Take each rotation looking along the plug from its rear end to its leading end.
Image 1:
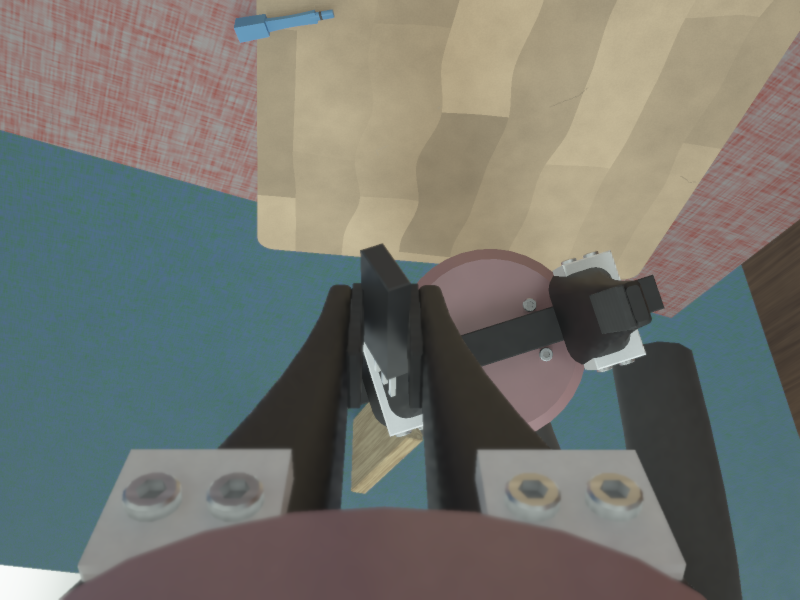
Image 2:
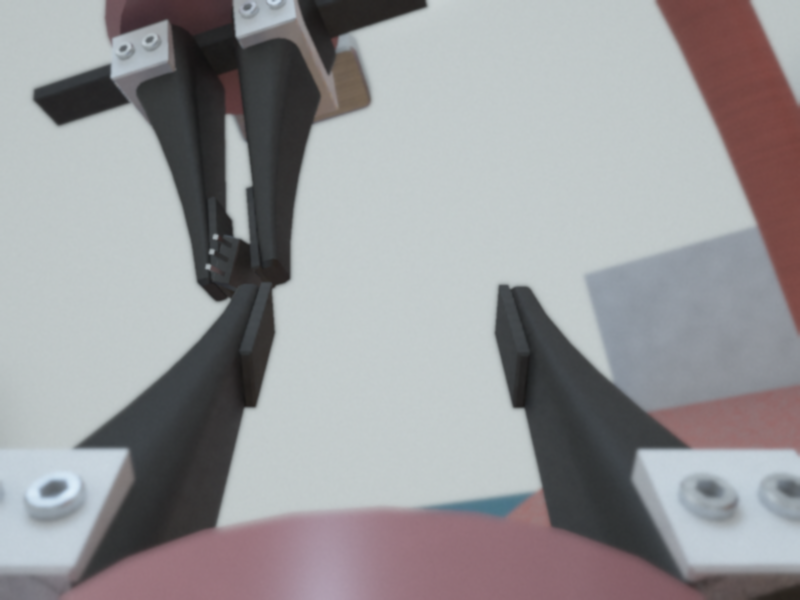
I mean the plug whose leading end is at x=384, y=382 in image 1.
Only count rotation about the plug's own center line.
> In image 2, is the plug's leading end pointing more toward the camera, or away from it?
Toward

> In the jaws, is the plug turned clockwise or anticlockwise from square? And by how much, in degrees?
Anticlockwise, 26°
